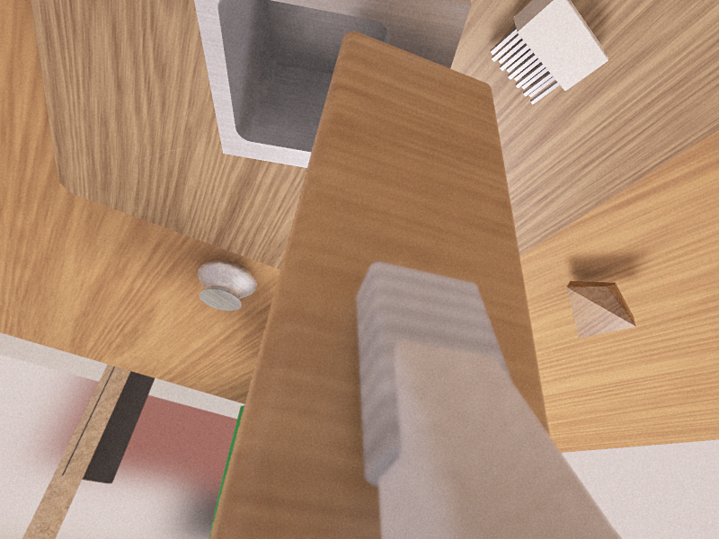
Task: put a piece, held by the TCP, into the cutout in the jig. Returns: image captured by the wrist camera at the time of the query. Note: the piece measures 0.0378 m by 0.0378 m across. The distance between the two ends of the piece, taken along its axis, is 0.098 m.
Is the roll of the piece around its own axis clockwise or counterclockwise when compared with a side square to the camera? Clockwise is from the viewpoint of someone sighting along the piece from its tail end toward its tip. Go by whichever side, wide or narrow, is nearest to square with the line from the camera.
Clockwise
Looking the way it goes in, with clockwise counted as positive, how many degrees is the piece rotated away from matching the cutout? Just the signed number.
+10
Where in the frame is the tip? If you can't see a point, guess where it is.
(393, 123)
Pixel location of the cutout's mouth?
(303, 90)
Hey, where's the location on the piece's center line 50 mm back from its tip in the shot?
(380, 275)
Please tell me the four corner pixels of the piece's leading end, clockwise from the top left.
(349, 30), (490, 86), (425, 188), (314, 152)
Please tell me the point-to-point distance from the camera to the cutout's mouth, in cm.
12.0 cm
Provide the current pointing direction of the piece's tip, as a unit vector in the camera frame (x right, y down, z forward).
[0.10, -0.81, 0.57]
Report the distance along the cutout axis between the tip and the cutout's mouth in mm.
6.6 mm
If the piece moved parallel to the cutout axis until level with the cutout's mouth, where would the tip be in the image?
(394, 109)
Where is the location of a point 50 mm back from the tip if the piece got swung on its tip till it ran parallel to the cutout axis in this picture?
(380, 275)
